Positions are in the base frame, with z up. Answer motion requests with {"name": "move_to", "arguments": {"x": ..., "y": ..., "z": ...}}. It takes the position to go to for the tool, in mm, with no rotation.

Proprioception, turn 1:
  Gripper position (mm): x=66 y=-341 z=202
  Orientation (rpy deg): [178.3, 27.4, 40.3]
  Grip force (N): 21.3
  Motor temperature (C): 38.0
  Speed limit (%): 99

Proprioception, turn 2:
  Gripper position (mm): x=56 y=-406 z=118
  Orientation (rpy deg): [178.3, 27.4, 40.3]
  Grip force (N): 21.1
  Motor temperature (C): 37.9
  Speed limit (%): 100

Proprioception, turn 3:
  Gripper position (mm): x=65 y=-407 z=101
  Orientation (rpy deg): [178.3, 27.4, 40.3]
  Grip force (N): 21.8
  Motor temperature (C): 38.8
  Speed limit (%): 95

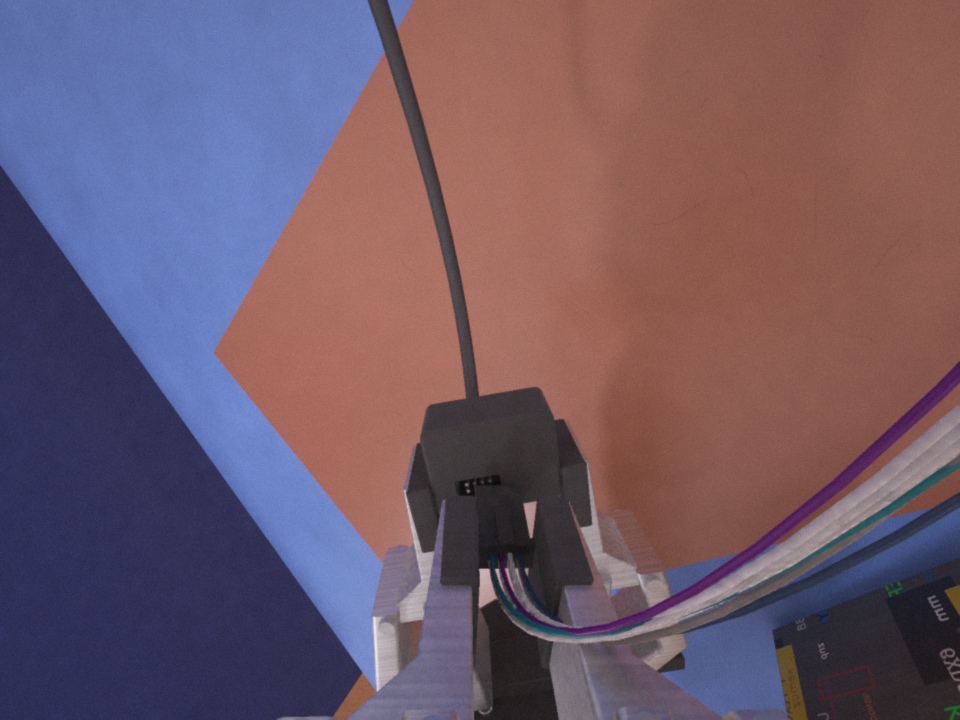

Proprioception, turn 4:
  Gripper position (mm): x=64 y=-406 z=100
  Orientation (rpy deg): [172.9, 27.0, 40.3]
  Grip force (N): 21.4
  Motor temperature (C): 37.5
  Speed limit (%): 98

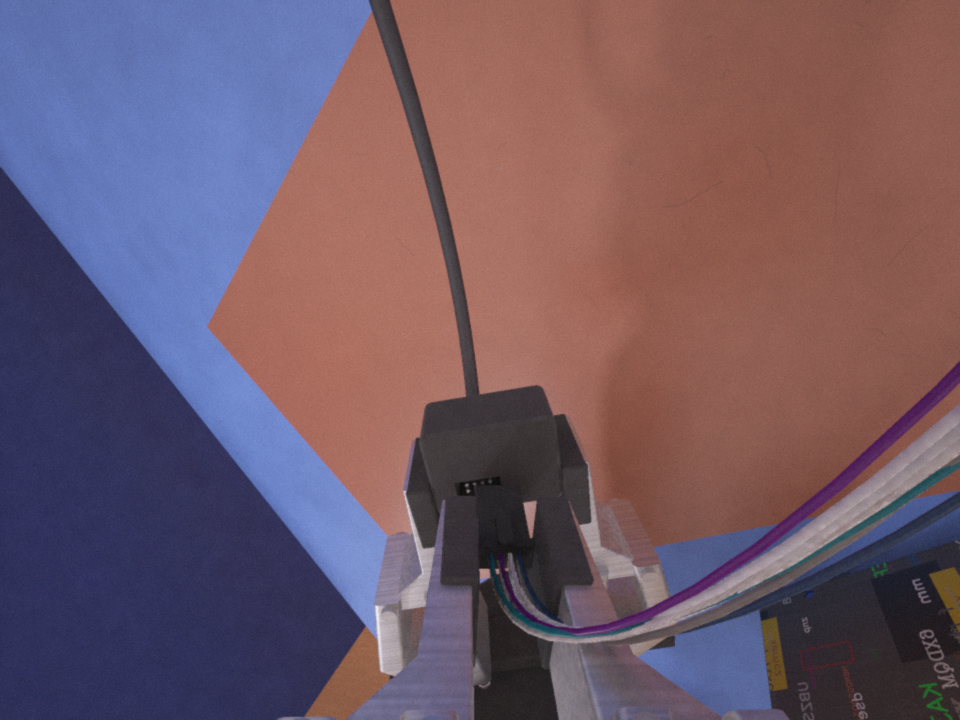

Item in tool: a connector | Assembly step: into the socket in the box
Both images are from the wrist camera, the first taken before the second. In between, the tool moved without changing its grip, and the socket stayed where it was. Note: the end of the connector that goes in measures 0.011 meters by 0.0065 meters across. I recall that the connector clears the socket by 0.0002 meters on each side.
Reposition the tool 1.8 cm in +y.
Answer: {"name": "move_to", "arguments": {"x": 64, "y": -388, "z": 100}}
